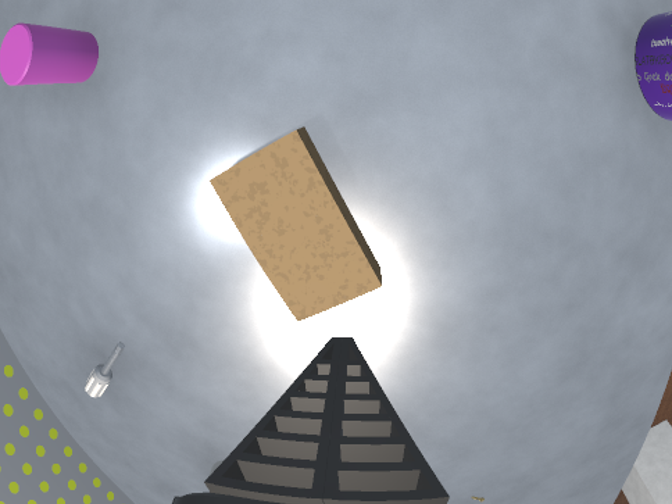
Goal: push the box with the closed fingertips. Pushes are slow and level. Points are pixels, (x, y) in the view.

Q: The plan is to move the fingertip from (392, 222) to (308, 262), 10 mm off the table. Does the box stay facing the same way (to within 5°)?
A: No.
